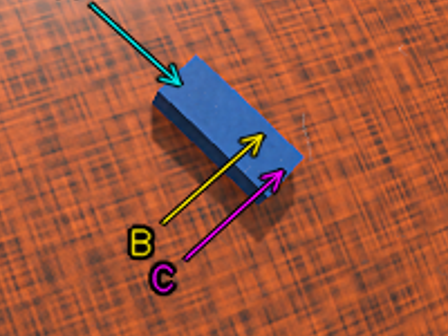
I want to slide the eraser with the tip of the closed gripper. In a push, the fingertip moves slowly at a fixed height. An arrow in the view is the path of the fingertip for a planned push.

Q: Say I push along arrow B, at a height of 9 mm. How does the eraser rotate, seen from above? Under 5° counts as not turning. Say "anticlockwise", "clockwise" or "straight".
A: anticlockwise
